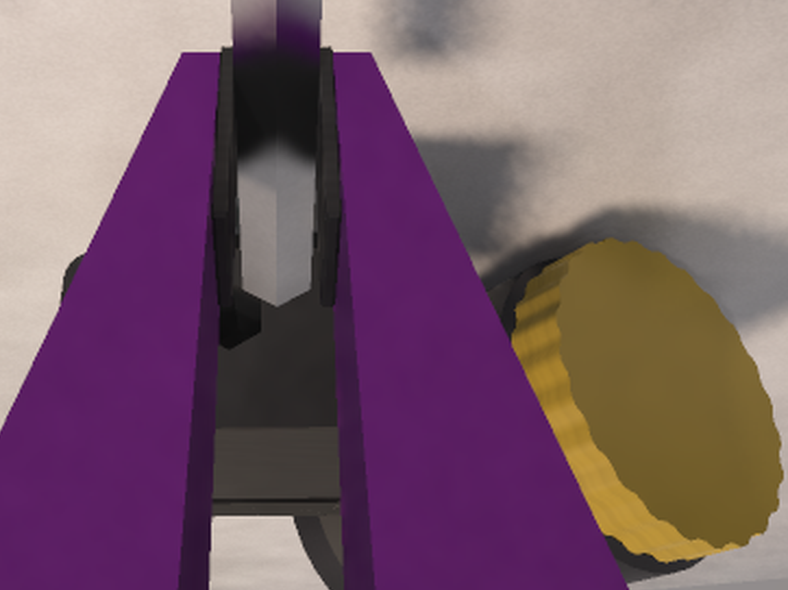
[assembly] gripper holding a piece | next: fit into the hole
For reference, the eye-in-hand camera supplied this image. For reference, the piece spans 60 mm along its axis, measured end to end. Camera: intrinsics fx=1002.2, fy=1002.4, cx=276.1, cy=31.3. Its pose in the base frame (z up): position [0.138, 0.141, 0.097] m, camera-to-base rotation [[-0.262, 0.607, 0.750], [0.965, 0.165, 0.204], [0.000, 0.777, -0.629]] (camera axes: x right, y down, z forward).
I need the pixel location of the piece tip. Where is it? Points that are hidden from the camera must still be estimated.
[276, 275]
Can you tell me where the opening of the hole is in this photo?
[230, 315]
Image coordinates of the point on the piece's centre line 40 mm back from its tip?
[276, 68]
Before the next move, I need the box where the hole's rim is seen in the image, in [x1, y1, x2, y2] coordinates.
[198, 284, 260, 348]
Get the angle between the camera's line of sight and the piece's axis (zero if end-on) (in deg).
33 deg
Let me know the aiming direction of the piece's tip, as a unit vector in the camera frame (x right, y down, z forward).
[0.00, 0.73, 0.68]
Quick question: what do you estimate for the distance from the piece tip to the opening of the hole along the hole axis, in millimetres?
21.4 mm
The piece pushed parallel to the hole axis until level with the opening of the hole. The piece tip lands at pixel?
[281, 336]
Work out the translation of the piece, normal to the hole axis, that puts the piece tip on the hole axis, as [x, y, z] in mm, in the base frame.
[2.4, -7.7, -3.5]
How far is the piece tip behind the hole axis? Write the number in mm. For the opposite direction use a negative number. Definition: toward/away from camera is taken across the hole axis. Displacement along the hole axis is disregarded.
-4.6
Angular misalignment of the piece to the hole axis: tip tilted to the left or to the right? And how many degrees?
Left, 3 deg
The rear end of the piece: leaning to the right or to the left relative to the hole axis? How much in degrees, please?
Right, 3 deg
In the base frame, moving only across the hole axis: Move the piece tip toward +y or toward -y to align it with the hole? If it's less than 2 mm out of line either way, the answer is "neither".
-y
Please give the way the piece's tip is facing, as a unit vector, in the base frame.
[0.96, 0.26, 0.14]
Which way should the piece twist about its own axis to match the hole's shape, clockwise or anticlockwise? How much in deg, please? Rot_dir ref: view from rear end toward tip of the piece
0 deg
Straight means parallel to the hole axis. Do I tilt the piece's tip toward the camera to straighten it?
No.
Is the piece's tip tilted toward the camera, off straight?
Yes.
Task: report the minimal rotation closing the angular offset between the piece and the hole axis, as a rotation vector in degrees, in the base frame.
[-2, 8, 2]
